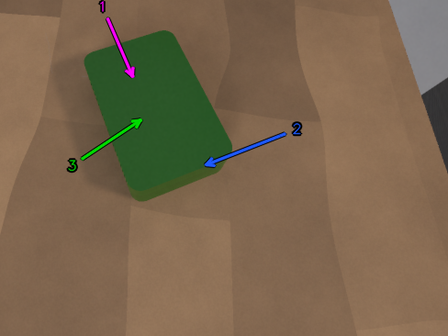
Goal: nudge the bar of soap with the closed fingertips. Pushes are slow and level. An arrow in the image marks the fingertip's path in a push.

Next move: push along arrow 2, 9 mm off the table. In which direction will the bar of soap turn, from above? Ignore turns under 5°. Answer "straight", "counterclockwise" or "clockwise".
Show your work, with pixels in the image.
The push goes from (284, 134) to (206, 164).
In the image, it goes mostly left.
The center of mass is at (153, 111).
The push's line passes below the center of mass.
Pushing left, below the center of mass, turns it clockwise.
Answer: clockwise
